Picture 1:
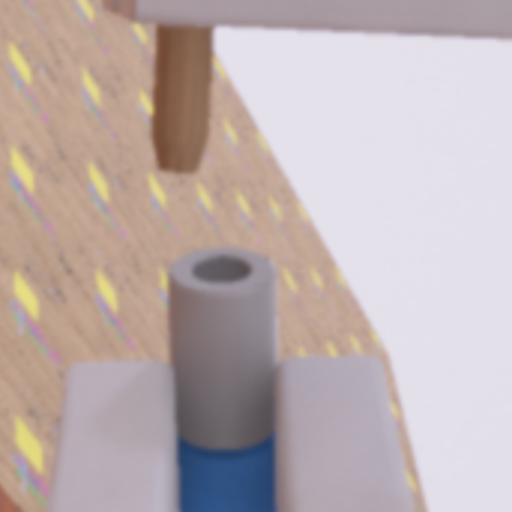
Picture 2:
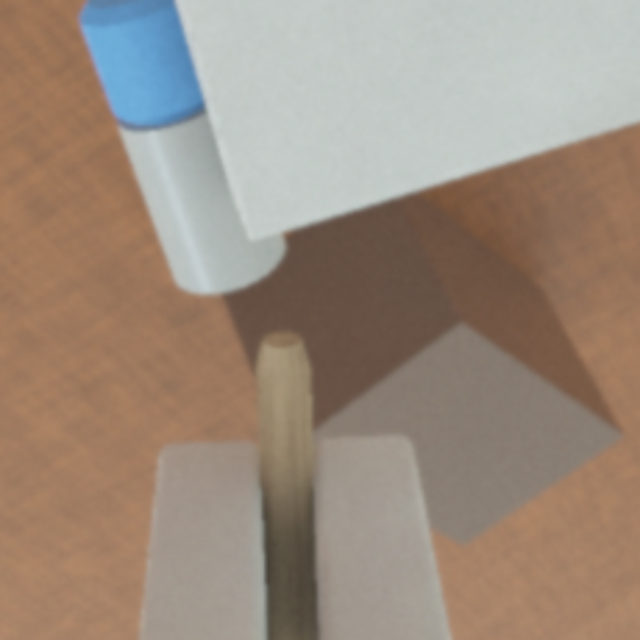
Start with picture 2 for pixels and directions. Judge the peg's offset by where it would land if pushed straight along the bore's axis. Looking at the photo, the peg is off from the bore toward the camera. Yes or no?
No
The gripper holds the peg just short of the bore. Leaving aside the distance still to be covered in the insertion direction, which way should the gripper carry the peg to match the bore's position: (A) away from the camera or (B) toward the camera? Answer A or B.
B
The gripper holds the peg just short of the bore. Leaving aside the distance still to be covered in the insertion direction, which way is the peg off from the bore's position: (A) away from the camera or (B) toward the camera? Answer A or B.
A
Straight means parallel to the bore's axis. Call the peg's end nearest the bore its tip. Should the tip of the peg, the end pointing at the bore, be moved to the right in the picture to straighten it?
No
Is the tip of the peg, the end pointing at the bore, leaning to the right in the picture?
Yes
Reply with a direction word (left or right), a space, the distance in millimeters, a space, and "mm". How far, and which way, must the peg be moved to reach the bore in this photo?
left 1.9 mm
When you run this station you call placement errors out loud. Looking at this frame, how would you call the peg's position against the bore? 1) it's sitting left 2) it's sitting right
2
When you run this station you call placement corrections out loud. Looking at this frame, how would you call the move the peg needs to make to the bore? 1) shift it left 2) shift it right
1
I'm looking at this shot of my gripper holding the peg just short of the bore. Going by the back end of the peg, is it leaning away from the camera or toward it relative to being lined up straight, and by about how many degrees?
Toward the camera, 4.9°
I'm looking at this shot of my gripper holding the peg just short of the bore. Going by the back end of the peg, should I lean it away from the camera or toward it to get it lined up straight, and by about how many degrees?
Away from the camera, 4.9°
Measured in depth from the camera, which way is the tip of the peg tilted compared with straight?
Away from the camera
